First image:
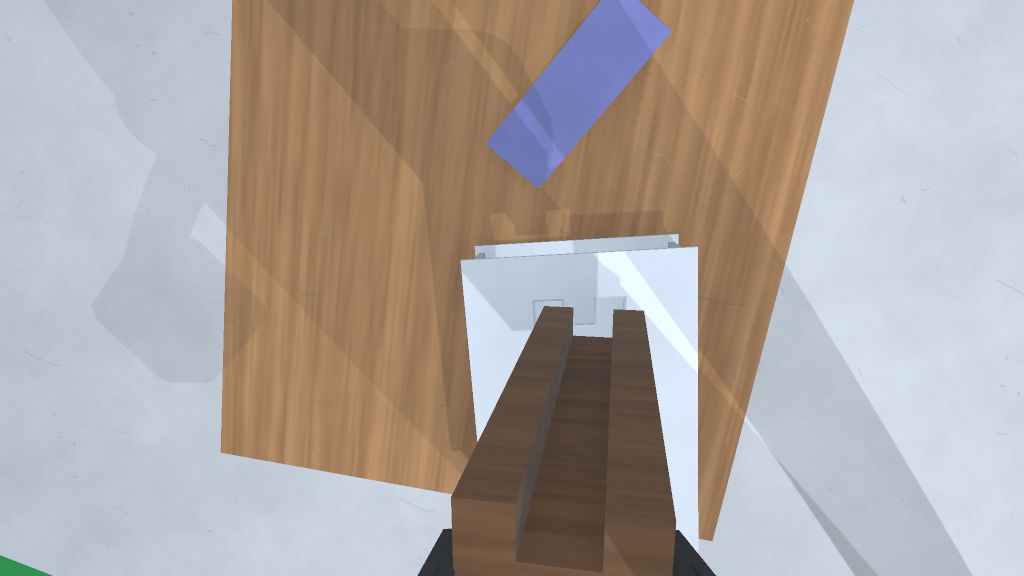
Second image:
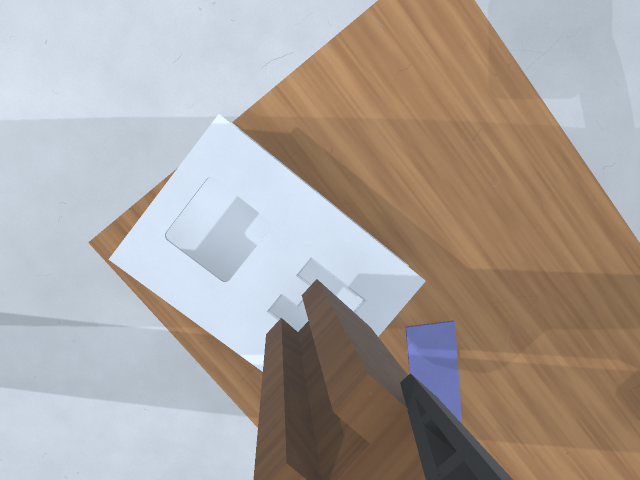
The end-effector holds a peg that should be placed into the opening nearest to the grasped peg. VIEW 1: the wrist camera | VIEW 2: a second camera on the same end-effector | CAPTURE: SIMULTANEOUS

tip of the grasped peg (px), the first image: (591, 355)
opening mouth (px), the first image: (580, 342)
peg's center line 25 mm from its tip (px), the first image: (588, 380)
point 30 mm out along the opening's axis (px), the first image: (583, 367)
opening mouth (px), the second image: (316, 306)
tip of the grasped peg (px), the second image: (318, 330)
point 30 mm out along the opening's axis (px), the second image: (318, 324)
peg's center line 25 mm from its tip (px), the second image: (324, 346)
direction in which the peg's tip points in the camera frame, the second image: [-0.10, -0.08, 0.99]
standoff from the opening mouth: 25.6 mm
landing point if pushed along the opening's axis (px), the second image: (317, 314)
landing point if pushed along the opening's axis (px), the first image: (588, 334)
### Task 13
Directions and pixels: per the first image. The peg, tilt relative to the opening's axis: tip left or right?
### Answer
right
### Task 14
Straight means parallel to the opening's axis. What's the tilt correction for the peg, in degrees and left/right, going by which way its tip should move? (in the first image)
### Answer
6° left
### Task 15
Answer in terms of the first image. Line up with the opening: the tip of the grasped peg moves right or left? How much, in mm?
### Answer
3.8 mm left
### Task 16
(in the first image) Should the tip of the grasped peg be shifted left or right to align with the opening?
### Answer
left
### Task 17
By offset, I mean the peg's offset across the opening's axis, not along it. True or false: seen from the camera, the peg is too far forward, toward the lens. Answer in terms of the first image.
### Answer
True
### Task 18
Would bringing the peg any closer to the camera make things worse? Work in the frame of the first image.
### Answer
Yes
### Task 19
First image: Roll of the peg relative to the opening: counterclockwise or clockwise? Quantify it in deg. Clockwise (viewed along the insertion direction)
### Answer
4 degrees clockwise
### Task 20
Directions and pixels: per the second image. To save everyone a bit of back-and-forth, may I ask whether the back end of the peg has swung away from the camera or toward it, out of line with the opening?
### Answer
Toward
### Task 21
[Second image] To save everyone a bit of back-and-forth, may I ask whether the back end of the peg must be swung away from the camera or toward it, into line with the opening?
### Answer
Away
